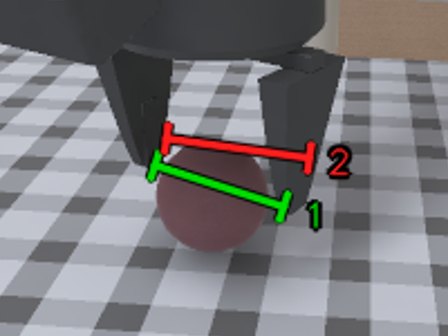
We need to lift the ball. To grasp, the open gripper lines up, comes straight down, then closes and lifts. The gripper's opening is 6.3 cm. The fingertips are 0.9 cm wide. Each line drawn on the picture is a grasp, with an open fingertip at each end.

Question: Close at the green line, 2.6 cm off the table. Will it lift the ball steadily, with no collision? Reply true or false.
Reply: true
